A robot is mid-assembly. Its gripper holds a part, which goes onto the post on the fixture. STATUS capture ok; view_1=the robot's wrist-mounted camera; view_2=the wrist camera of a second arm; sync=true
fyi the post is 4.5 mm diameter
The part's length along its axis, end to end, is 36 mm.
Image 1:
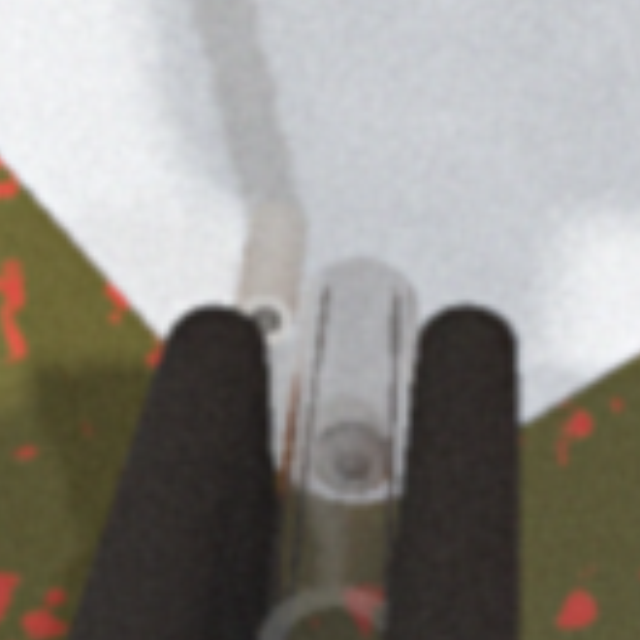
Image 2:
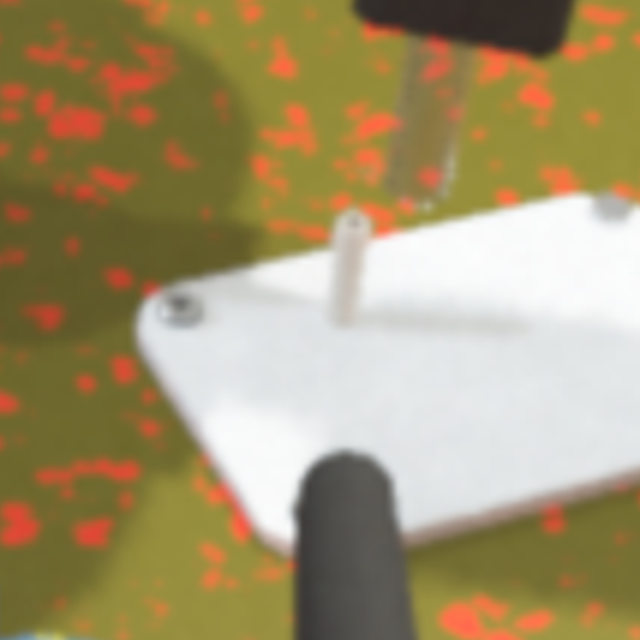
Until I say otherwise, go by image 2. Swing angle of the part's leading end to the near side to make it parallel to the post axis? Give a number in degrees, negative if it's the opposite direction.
0
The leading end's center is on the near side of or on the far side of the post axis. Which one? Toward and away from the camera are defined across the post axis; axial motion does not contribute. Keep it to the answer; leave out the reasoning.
Near side
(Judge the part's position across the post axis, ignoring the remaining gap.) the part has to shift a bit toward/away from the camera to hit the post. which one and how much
away, 7.0 mm
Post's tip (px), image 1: (265, 320)
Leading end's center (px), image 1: (360, 308)
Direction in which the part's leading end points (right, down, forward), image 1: [-0.04, -0.43, 0.90]
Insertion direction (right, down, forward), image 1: [-0.04, -0.45, 0.89]
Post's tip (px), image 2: (354, 222)
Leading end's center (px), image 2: (415, 187)
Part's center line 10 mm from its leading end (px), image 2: (429, 109)
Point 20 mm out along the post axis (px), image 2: (374, 71)
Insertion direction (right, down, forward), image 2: [-0.07, 0.75, 0.66]
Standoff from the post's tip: 10.7 mm
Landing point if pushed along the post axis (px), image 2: (402, 266)
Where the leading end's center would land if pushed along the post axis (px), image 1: (365, 230)
